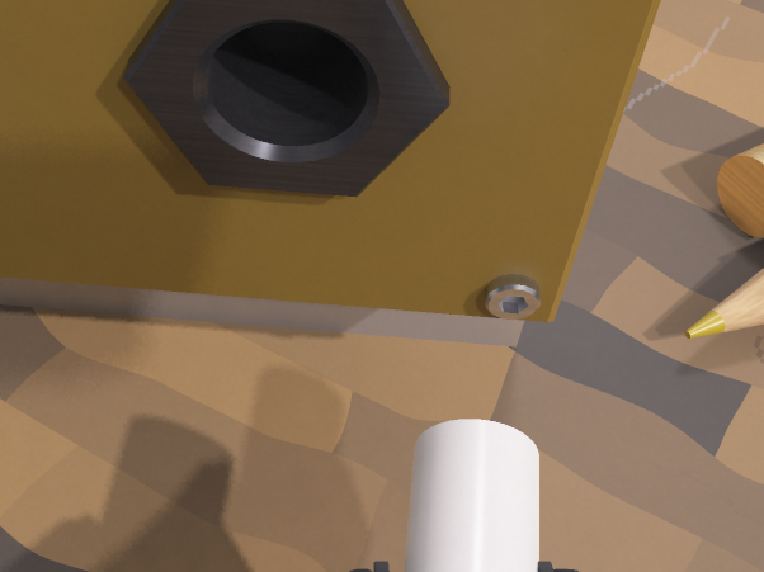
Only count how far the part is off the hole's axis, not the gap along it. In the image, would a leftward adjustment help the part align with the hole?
Yes

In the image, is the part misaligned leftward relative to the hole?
No

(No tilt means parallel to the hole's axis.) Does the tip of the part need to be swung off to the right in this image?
No.

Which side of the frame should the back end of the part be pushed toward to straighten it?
Right

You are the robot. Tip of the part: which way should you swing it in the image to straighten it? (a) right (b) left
b

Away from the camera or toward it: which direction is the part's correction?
Toward the camera.

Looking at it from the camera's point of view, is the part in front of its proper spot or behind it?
behind

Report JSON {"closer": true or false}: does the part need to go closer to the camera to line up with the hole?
{"closer": true}
